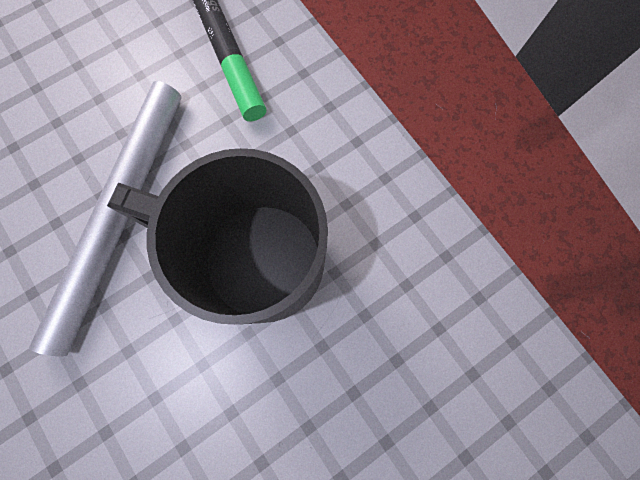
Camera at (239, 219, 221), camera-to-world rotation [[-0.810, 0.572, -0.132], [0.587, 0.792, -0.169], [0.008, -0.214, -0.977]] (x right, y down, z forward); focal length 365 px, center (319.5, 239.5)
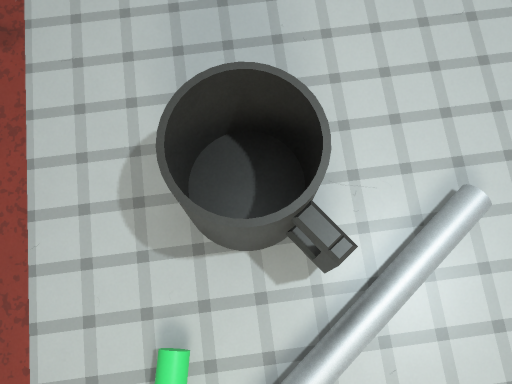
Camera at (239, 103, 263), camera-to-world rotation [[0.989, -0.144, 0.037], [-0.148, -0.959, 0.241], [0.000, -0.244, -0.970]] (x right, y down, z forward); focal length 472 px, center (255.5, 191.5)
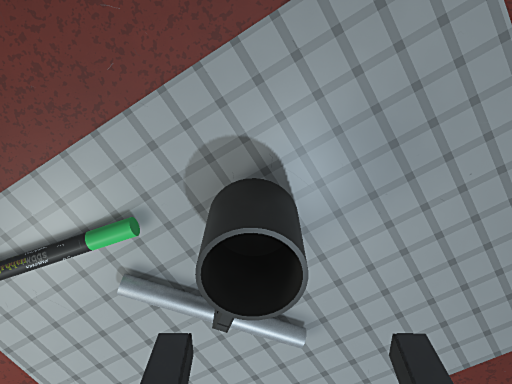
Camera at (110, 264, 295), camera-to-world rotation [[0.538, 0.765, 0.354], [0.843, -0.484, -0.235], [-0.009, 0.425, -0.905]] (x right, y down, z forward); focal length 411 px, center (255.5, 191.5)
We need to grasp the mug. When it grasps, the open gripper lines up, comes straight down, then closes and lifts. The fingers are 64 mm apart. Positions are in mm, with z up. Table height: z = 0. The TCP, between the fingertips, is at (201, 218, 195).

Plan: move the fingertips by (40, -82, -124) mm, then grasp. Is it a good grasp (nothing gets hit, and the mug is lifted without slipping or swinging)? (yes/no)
yes

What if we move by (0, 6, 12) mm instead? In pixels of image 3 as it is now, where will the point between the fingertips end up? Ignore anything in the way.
(311, 365)

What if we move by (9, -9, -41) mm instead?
(276, 291)

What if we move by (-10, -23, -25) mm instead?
(222, 301)

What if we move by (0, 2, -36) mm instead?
(289, 273)

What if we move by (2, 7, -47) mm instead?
(300, 257)

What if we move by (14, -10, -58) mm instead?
(279, 277)
